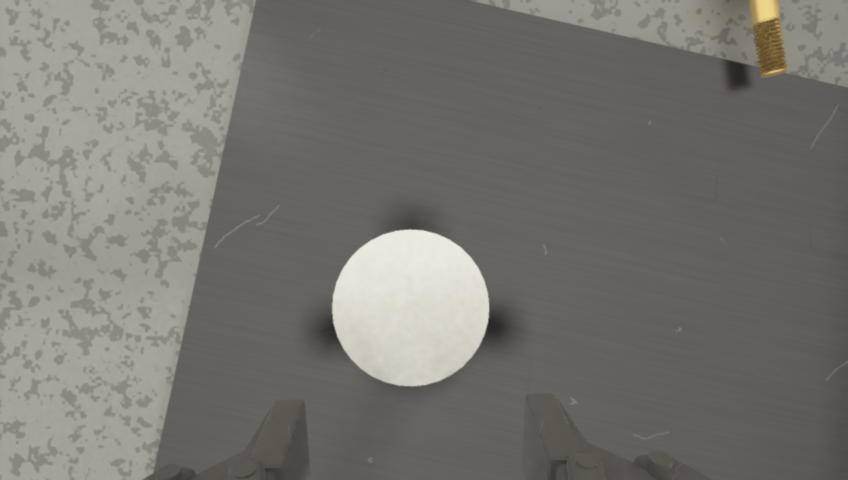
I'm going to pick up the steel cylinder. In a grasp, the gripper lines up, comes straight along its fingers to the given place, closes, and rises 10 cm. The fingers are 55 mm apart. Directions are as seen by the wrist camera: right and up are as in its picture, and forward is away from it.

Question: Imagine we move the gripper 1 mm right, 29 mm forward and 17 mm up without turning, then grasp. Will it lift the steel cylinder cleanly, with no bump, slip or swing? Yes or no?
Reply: No
